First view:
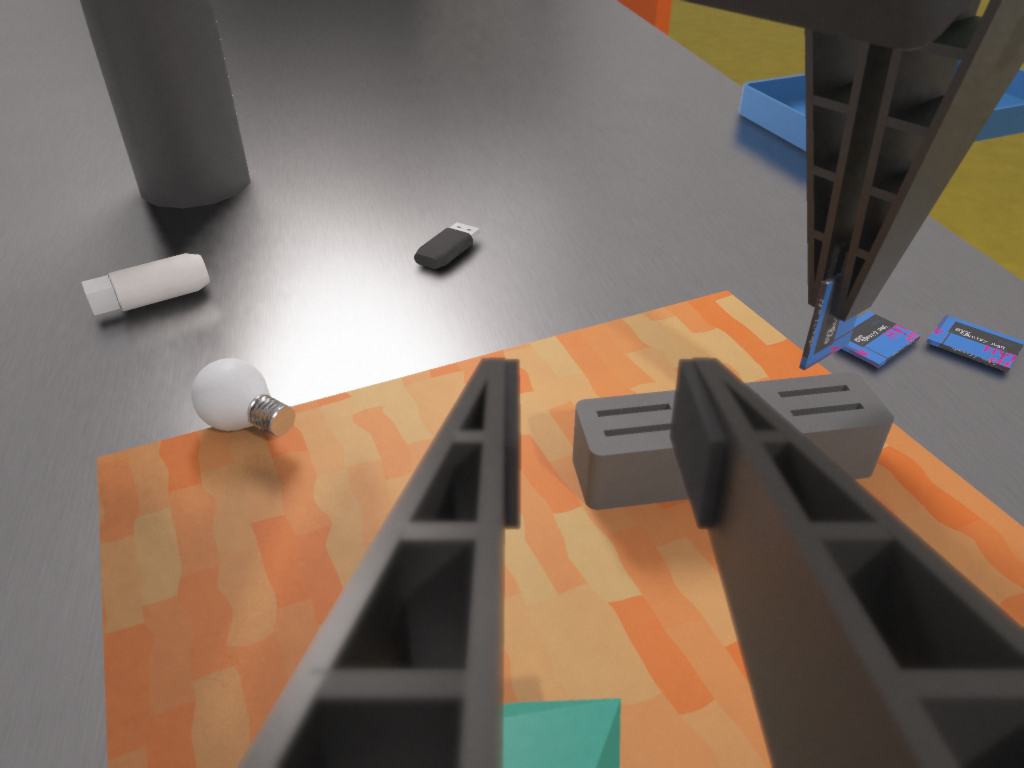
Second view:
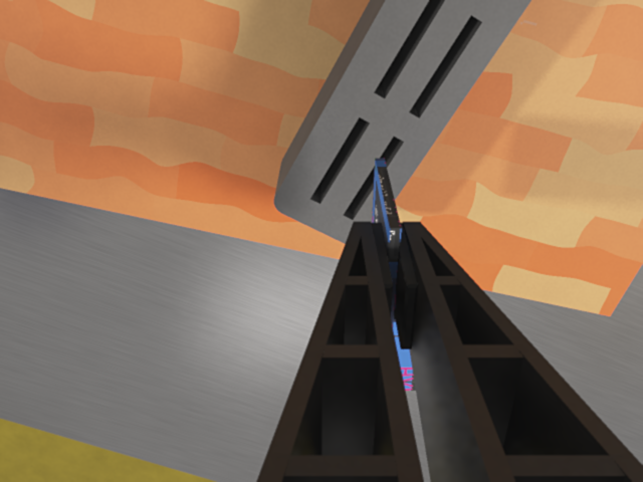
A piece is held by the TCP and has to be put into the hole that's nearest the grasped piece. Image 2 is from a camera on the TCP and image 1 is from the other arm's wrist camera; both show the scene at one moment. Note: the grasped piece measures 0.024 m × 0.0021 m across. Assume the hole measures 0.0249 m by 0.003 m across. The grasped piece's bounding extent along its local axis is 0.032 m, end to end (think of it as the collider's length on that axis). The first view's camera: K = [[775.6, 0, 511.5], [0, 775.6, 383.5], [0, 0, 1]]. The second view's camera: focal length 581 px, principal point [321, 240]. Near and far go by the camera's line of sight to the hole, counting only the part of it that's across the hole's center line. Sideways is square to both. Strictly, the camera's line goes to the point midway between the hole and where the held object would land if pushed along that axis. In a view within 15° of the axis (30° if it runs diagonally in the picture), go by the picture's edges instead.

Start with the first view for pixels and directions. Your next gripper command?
Twist the piece 29° clockwise, as seen from its tail end. Then guide it straight in.

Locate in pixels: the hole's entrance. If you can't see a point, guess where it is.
[814, 391]

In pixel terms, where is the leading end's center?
[824, 356]

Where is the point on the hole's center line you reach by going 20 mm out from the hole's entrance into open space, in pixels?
[828, 343]

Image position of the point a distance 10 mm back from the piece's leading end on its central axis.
[831, 330]

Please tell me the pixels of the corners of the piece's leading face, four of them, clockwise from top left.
[798, 368], [843, 341], [848, 344], [804, 371]

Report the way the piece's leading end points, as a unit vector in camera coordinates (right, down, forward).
[0.01, 0.79, 0.61]

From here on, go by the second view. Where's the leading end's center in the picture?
[377, 206]

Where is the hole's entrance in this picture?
[372, 179]

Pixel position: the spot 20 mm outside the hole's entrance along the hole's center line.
[377, 216]

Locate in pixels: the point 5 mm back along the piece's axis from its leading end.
[378, 216]

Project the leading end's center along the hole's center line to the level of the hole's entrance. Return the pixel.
[373, 179]

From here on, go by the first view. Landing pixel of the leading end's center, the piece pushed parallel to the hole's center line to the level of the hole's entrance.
[813, 390]
